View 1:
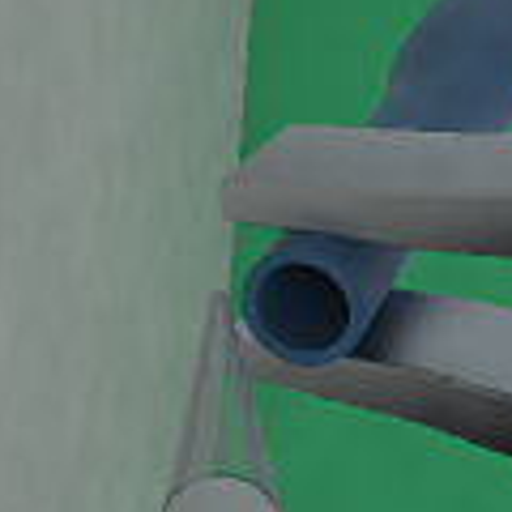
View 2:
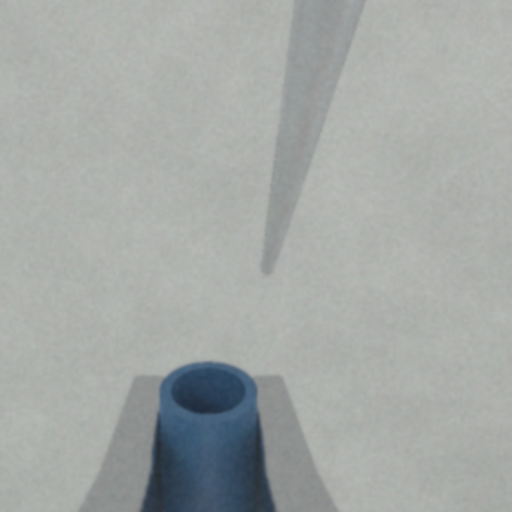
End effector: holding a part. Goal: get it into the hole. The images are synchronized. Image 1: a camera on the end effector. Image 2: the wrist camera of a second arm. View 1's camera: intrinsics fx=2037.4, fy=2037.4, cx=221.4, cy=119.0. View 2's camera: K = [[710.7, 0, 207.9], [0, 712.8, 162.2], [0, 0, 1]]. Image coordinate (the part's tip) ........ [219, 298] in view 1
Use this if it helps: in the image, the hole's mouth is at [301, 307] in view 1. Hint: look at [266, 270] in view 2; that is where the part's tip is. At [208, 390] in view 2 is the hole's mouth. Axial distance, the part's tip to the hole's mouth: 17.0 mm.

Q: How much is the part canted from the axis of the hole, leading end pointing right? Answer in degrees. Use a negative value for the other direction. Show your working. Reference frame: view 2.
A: Leading end at [266, 270]
30 mm back along its center line: [309, 85]
If it were straight, that would be at [273, 55]
The difference has a component of 32.0 px right
At about 8.36 px/mm, that's 32.0 / 8.36 = 3.8 mm
Its rear end leans asin(3.8 / 30) = 7° that way, so its leading end points left
=> -7

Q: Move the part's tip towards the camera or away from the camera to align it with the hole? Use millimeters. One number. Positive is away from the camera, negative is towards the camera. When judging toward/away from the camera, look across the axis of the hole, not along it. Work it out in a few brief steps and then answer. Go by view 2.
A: View 2: leading end at [266, 270], hole at [208, 390]
View 1: leading end at [219, 298], hole at [301, 307]
Let g be the gap along the axis, d the offset away from view 2's camera, and s the offset to the right in view 2
s ≈ 8.0 mm
In view 2 it looks 15.8 mm out along the axis: 0.81 g + 0.59 d - 0.03 s = 15.8
In view 1 it looks -7.3 mm across the axis (right is positive): -0.88 d - 0.48 s = -7.3
Solving: g = 16.9 mm, d = 3.9 mm
=> -3.9

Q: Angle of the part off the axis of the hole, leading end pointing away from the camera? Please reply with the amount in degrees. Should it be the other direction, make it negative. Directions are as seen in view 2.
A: 18

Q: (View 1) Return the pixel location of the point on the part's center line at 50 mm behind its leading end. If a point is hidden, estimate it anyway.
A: [220, 503]

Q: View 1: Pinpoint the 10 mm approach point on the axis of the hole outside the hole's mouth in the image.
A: [275, 347]

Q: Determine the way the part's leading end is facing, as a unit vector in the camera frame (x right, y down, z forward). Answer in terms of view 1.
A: [0.00, -0.23, 0.97]

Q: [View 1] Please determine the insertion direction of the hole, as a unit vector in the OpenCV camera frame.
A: [0.32, -0.33, 0.89]

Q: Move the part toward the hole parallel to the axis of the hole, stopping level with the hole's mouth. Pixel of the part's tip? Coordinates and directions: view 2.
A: [263, 374]

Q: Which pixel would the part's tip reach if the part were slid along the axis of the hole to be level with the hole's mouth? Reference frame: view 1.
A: [269, 235]

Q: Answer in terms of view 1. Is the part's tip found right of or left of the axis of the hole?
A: Left

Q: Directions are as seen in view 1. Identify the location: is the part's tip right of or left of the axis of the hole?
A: Left
